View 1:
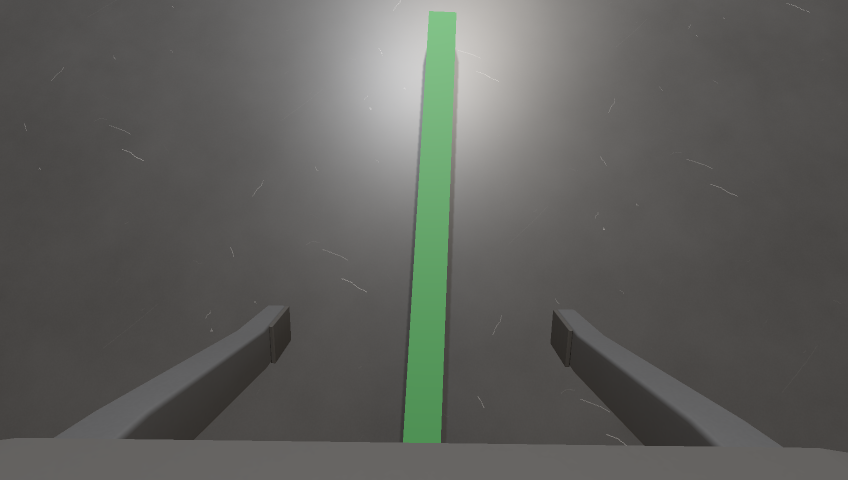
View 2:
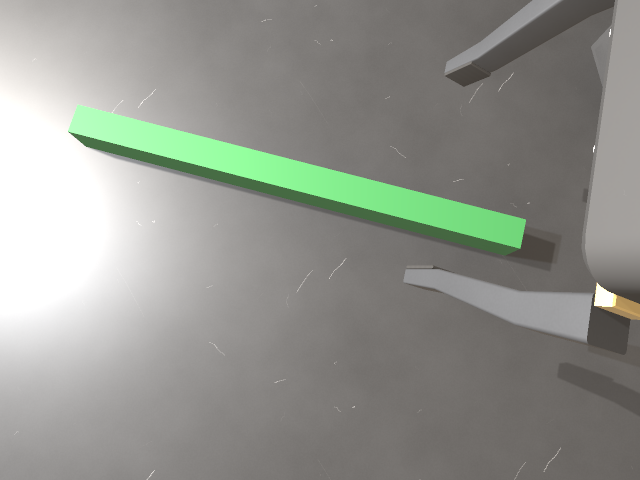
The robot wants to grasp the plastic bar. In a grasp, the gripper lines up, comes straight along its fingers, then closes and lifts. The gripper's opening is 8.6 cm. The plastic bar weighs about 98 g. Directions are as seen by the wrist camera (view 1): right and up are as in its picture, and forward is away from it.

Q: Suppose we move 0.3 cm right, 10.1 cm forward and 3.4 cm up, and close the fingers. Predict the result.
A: It's held firmly, and lifts cleanly.
